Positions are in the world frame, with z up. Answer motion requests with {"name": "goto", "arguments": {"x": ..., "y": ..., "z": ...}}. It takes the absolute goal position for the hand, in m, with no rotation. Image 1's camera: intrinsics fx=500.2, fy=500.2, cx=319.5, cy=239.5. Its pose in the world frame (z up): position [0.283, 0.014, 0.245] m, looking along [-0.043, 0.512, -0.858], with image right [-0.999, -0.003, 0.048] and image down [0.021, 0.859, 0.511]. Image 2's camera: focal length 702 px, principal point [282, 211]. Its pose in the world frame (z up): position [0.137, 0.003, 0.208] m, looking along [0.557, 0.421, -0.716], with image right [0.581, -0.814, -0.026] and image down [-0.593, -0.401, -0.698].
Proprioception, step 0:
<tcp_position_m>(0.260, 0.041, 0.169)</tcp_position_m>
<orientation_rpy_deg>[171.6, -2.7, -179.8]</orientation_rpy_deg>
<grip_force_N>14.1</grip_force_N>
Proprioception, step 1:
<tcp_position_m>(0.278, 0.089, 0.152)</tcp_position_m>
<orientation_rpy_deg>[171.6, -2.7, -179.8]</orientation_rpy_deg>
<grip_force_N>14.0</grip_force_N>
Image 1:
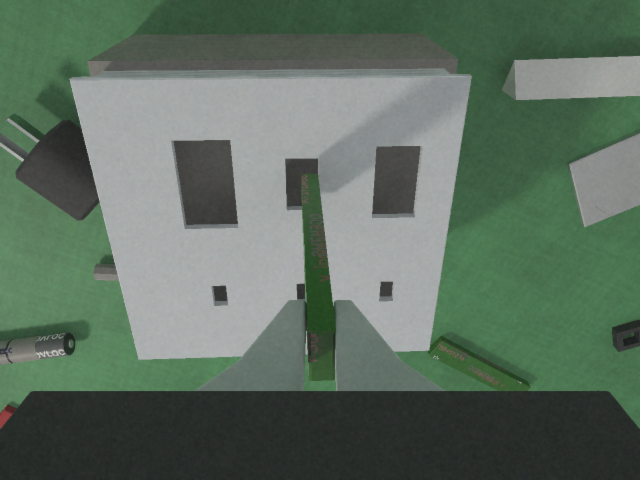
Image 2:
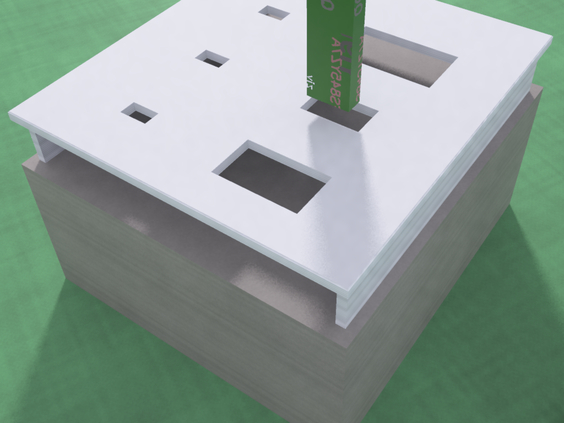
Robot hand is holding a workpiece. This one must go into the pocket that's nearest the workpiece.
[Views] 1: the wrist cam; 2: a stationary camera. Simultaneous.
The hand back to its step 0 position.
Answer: {"name": "goto", "arguments": {"x": 0.260, "y": 0.041, "z": 0.169}}
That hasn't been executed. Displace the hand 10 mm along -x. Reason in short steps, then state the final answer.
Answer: Now at (0.278, 0.089, 0.152)
Move by (-0.010, 0.000, 0.000)
x: 0.278 - 0.010 = 0.268
y: 0.089 + 0.000 = 0.089
z: 0.152 + 0.000 = 0.152
=> {"name": "goto", "arguments": {"x": 0.268, "y": 0.089, "z": 0.152}}
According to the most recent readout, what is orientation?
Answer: [171.6, -2.7, -179.8]
